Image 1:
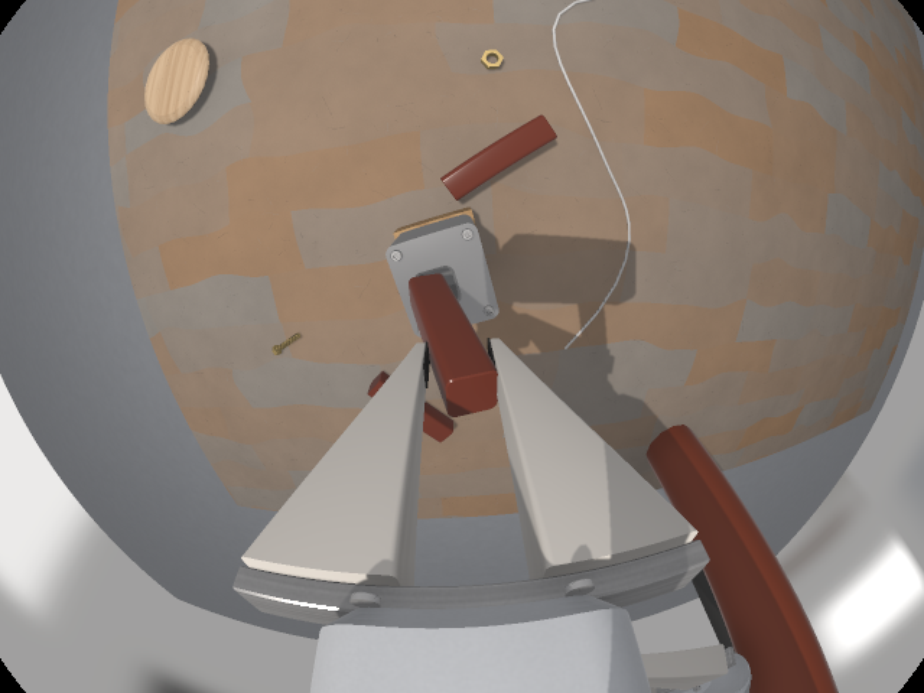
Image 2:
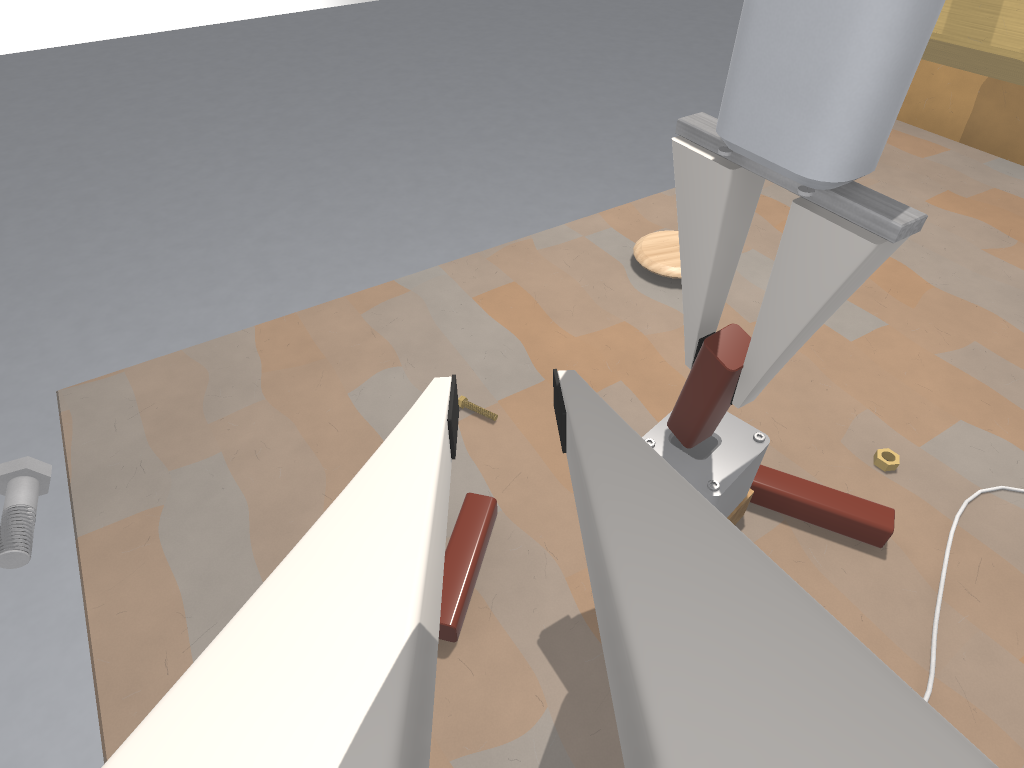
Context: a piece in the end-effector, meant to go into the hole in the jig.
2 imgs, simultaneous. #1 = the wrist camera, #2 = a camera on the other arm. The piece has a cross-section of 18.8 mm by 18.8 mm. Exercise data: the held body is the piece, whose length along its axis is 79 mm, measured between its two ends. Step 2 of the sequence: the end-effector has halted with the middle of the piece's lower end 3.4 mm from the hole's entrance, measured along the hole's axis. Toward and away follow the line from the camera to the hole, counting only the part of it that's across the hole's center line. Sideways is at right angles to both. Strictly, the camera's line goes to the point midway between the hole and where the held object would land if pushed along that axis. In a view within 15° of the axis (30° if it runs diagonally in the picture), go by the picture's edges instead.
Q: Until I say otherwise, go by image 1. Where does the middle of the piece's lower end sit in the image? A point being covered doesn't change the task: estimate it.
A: [427, 291]
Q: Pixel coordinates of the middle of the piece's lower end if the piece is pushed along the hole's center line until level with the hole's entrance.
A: [427, 289]
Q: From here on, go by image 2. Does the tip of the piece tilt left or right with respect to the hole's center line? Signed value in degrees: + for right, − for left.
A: -6
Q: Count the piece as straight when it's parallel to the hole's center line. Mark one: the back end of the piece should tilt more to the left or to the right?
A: left
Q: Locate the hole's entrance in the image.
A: [695, 439]
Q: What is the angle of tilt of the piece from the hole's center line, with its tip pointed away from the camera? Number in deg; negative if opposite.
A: 16
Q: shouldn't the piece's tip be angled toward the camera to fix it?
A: yes
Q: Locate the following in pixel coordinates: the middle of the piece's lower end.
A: [689, 428]
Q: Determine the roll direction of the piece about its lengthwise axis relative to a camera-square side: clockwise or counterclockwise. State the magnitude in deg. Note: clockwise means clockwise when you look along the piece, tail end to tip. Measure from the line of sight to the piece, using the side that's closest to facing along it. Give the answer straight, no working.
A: Clockwise, 26°
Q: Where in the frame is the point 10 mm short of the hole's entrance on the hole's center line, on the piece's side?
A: [699, 426]
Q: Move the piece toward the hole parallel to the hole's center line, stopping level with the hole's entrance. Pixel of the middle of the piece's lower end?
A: [688, 432]
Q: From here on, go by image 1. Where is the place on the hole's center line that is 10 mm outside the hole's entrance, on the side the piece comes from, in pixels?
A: [436, 295]
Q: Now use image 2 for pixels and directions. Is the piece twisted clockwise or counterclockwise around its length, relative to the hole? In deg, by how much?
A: Clockwise, 13°
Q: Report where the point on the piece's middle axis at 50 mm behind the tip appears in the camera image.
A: [714, 381]
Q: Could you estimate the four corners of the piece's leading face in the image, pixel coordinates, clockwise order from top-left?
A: [665, 423], [691, 407], [714, 433], [687, 449]
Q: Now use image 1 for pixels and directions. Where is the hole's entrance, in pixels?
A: [437, 289]
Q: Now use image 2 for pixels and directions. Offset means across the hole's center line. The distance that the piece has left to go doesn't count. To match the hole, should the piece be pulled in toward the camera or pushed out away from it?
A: Pulled in
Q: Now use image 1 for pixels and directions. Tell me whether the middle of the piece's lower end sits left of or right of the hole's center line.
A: Left
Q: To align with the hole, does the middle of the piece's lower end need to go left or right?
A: Right
